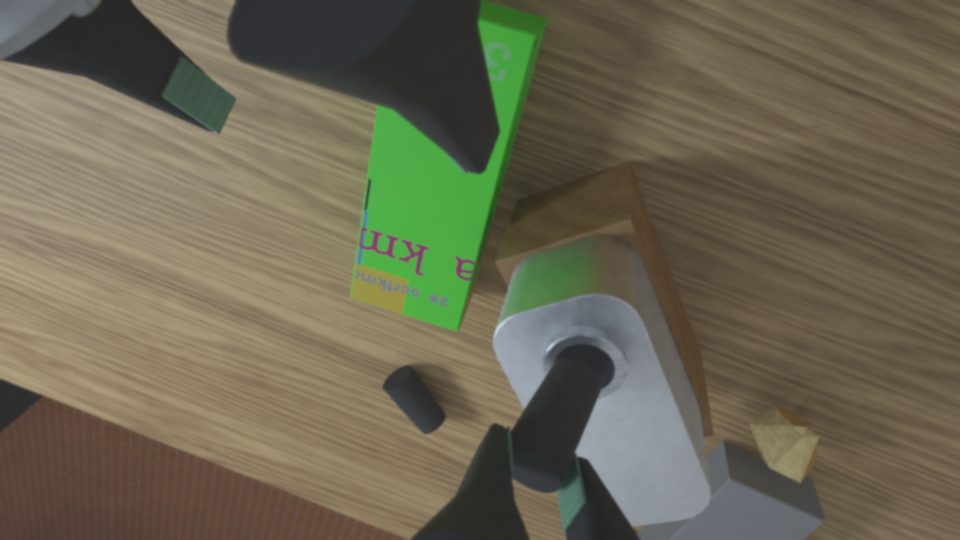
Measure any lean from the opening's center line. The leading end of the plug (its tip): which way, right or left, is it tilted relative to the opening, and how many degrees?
Right, 17°
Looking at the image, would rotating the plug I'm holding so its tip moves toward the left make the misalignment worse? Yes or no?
No
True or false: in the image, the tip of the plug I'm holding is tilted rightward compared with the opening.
True
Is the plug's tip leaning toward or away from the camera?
It's leaning toward the camera.
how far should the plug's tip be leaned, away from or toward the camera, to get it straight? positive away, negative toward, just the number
+13°
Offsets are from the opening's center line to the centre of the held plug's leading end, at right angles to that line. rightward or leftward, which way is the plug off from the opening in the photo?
leftward
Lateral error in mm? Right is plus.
-2 mm
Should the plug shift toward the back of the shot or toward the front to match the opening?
Toward the front
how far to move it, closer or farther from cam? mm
closer, 1 mm
